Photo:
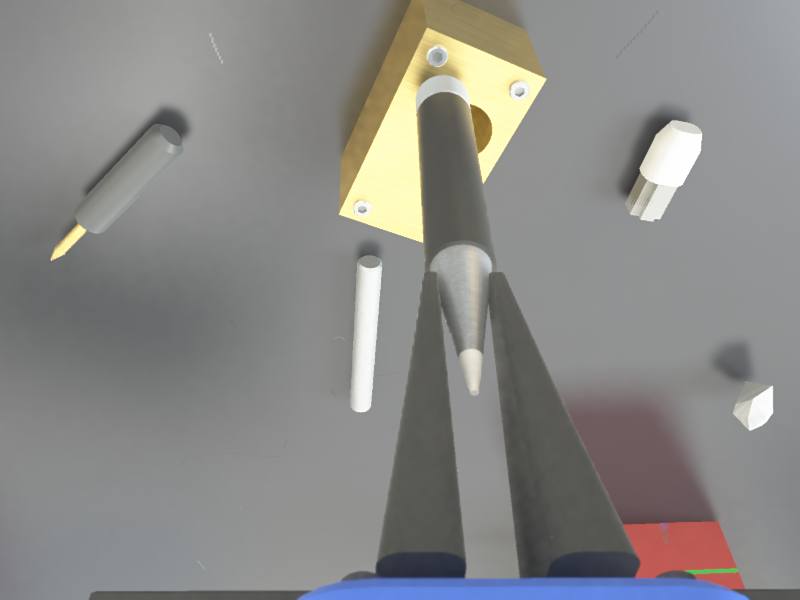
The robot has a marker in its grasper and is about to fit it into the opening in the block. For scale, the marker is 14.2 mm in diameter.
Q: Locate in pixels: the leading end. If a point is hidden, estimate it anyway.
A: [441, 98]

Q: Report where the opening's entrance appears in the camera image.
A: [460, 132]

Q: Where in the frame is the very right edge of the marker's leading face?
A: [464, 93]

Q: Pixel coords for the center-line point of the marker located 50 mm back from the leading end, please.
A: [453, 205]

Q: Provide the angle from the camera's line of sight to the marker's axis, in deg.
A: 27°

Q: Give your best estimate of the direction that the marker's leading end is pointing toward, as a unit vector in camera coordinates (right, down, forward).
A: [-0.01, -0.67, 0.74]

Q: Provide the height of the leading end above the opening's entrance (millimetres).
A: 4.3 mm

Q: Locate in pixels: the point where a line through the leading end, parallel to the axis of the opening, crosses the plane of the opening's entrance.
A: [440, 91]

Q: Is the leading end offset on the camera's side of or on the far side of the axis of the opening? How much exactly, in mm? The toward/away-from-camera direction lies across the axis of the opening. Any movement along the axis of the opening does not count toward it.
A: Camera's side, 13.8 mm

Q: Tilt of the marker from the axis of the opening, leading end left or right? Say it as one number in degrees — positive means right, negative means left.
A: 2

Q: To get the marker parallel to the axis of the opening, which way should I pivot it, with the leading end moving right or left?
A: Left
